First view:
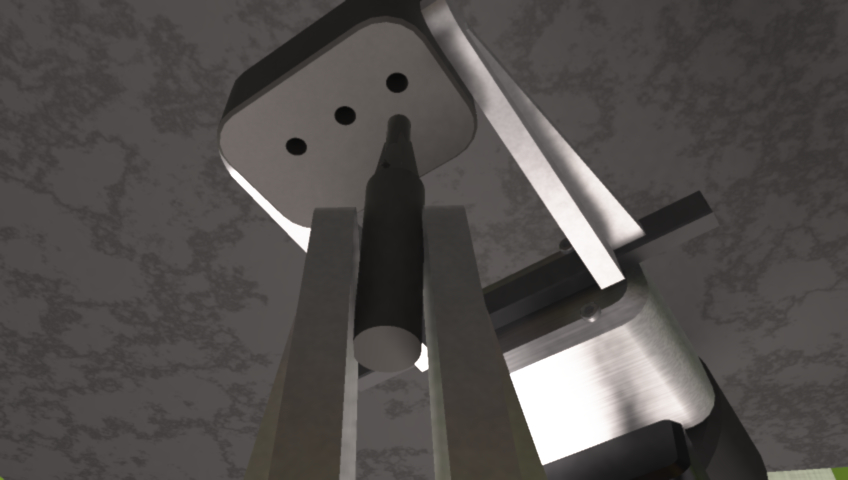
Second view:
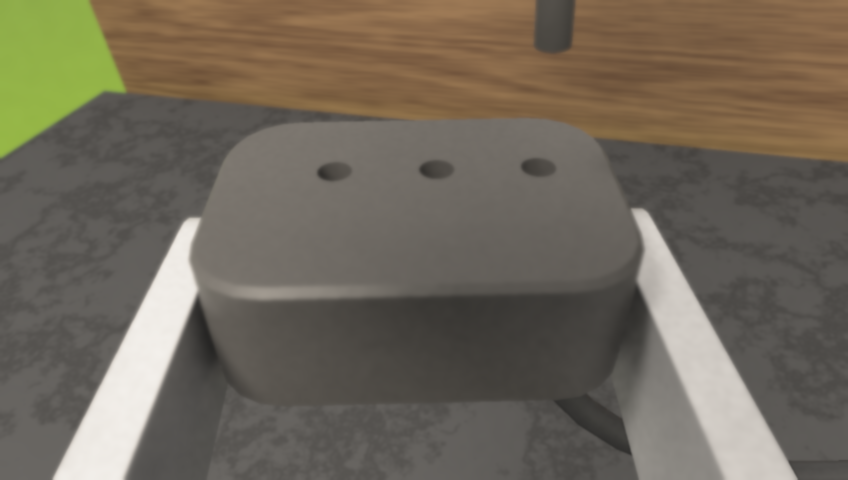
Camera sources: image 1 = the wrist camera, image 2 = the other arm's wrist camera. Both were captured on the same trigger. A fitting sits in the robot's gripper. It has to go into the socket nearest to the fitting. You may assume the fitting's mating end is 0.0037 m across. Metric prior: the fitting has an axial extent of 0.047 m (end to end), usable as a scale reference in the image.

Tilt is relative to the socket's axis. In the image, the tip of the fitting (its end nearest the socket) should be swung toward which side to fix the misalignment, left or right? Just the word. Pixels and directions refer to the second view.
left
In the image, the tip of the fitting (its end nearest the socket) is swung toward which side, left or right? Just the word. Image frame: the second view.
right
